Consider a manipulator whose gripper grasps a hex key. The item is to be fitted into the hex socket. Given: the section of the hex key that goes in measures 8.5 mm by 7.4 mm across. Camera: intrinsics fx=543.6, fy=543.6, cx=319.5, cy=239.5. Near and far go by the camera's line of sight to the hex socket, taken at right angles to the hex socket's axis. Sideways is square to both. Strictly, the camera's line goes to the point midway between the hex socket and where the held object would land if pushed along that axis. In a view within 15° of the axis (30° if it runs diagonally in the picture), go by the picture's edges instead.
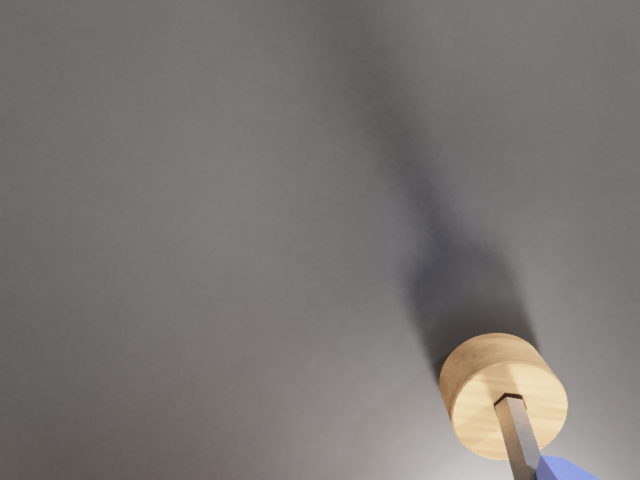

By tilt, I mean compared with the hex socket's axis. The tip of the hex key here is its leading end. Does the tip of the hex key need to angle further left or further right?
Further left

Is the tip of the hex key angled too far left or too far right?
Too far right

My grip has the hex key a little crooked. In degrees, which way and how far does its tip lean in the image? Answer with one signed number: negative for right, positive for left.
-8°
